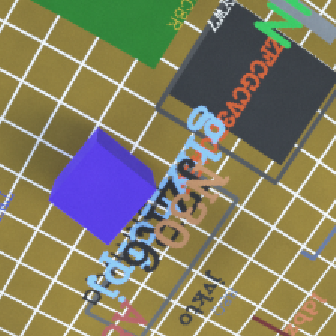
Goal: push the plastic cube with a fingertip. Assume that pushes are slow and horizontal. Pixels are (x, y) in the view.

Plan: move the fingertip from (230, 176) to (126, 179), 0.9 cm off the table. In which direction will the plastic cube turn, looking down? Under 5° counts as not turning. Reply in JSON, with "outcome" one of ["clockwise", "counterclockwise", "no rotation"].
{"outcome": "no rotation"}

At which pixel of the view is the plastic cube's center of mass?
(103, 184)
